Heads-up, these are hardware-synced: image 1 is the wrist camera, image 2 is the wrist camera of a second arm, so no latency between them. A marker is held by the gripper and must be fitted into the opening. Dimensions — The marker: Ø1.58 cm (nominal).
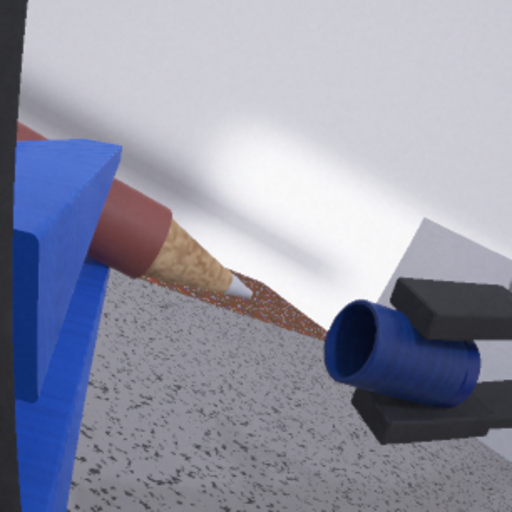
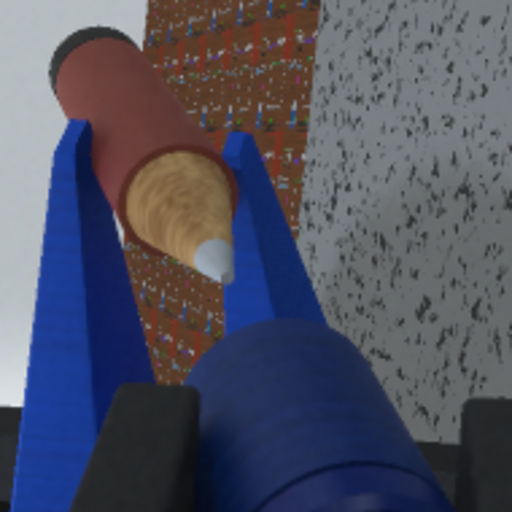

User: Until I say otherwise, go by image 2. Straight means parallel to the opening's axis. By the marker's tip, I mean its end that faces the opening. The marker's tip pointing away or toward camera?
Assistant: away
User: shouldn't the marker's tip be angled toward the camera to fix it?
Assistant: yes
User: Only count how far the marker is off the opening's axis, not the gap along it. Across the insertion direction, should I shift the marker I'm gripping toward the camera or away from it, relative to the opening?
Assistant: I should shift it away from the camera.
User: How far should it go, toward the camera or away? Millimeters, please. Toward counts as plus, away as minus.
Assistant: -4.1 mm
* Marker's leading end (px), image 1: (250, 295)
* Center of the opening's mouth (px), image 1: (350, 340)
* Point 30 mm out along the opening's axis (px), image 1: (238, 303)
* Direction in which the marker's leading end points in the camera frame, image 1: [0.79, 0.49, 0.37]
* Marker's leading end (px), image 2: (227, 278)
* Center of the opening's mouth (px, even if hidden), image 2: (277, 411)
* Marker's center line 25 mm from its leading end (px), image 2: (178, 201)
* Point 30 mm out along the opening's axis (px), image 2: (230, 298)
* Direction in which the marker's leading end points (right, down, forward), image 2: [0.39, 0.33, -0.86]
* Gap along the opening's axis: 26.3 mm
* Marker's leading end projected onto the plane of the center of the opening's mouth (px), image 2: (268, 374)
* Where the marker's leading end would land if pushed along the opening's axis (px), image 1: (345, 327)
